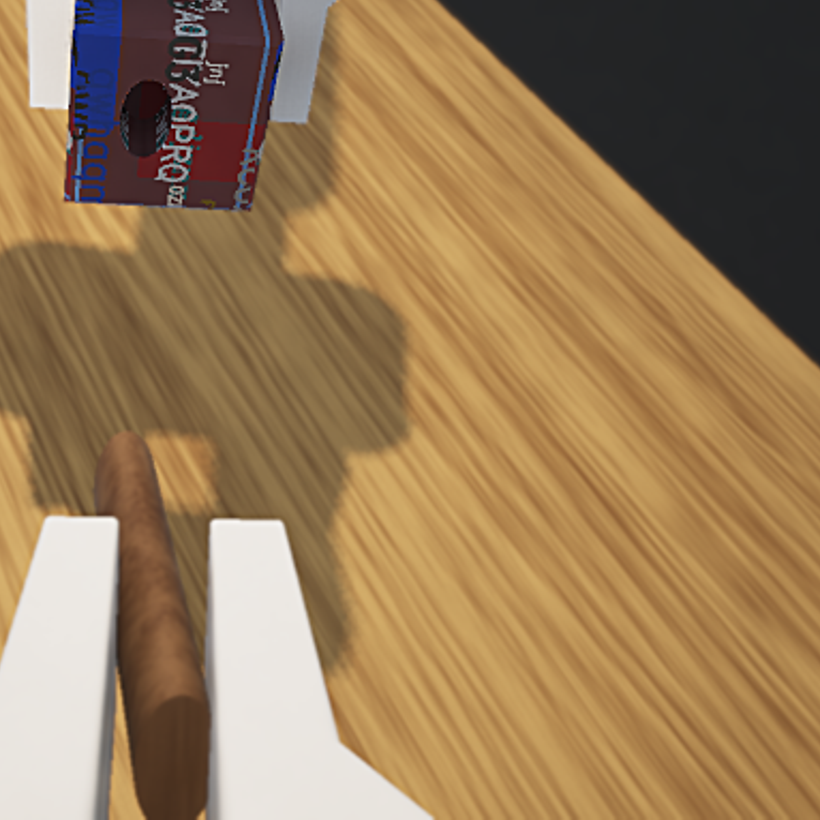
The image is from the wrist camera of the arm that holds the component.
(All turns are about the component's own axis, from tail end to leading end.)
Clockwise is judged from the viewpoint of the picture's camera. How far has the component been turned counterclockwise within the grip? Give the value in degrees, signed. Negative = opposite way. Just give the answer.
0.4

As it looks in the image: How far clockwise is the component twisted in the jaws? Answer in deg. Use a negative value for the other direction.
-0.4
